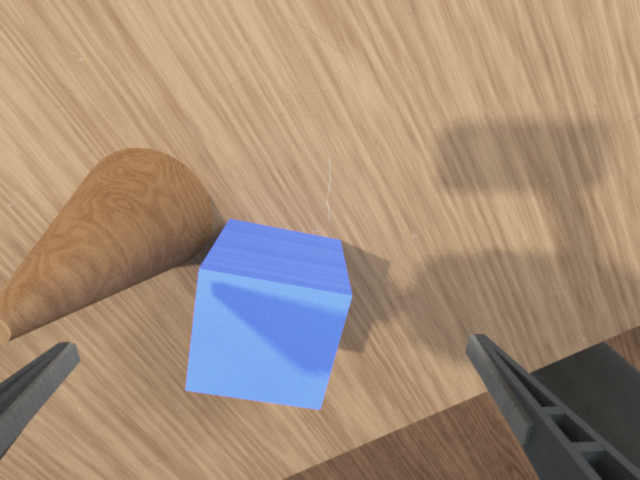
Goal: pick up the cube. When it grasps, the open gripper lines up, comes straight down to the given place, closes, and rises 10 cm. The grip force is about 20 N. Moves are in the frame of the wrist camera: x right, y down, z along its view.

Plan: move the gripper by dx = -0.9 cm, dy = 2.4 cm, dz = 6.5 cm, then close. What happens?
The fingers miss it, and close on air.

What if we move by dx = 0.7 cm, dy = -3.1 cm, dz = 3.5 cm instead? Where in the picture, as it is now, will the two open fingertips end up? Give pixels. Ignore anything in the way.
(160, 235) and (447, 231)
